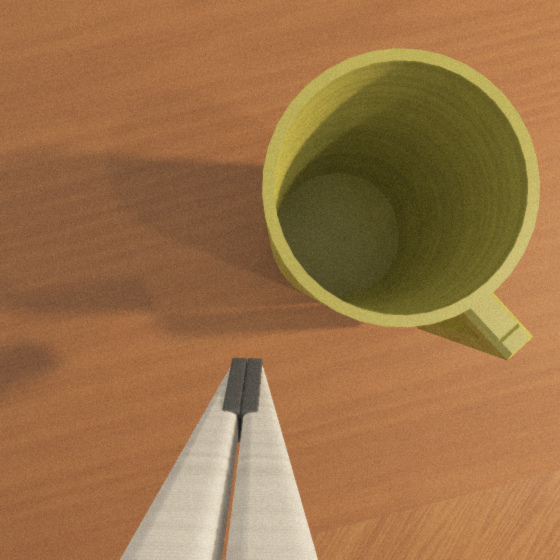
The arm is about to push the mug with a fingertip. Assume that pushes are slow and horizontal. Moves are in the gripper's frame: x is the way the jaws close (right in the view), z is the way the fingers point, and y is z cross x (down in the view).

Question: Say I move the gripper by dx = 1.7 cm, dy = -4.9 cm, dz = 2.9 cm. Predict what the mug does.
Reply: It slides, and turns clockwise by about 25° (seen from above).

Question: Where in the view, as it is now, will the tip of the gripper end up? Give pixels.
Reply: [296, 224]
